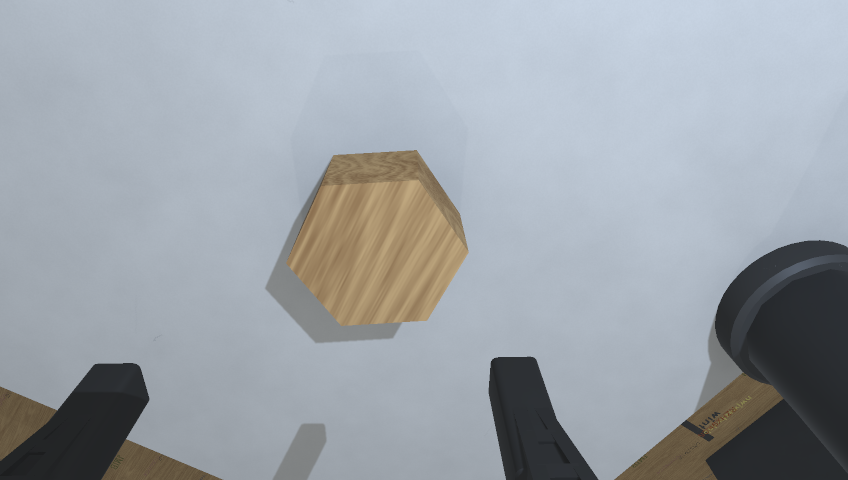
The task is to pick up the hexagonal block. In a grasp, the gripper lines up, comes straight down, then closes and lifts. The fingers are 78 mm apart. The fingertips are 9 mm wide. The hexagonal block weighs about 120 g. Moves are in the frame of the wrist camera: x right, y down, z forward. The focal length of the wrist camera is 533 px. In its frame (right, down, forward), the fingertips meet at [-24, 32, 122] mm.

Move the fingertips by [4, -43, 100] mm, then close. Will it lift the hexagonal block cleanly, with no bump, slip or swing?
No

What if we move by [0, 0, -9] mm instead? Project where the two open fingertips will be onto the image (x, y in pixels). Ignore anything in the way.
[124, 393] and [494, 386]

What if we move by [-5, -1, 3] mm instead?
[131, 373] and [467, 368]

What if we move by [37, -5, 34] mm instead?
[333, 332] and [599, 328]

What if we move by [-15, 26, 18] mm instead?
[126, 464] and [425, 457]
